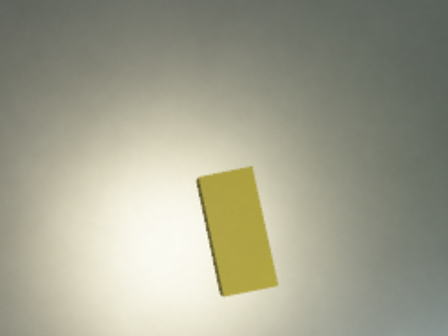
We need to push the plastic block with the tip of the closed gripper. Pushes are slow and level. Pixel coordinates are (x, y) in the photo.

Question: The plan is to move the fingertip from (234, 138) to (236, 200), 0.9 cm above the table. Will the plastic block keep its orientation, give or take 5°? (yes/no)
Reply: yes
